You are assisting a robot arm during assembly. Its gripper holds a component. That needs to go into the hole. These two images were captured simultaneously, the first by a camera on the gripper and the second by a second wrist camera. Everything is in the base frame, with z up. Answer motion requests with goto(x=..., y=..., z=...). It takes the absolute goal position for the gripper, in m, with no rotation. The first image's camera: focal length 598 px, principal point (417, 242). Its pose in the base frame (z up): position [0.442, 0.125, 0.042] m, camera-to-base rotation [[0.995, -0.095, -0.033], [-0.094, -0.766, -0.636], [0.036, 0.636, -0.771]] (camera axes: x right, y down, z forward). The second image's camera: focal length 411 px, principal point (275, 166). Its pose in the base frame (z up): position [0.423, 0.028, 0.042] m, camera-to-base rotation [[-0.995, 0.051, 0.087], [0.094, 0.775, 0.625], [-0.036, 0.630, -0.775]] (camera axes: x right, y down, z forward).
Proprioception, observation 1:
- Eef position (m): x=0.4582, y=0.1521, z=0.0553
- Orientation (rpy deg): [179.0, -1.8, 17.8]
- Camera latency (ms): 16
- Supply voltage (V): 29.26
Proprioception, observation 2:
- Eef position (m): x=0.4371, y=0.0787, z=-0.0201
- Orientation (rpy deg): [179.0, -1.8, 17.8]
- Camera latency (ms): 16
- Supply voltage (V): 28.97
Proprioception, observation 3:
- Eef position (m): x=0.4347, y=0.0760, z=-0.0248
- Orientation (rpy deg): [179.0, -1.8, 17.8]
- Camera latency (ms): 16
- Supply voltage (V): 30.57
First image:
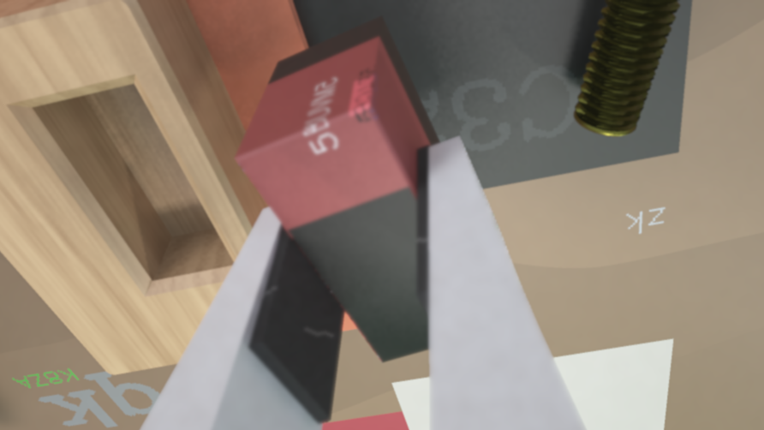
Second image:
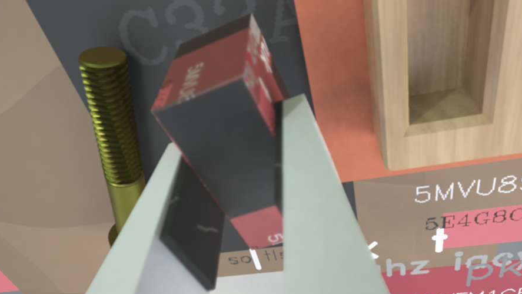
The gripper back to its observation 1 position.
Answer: goto(x=0.4582, y=0.1521, z=0.0553)

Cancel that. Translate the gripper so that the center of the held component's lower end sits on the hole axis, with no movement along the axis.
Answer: goto(x=0.3907, y=0.0683, z=-0.0248)
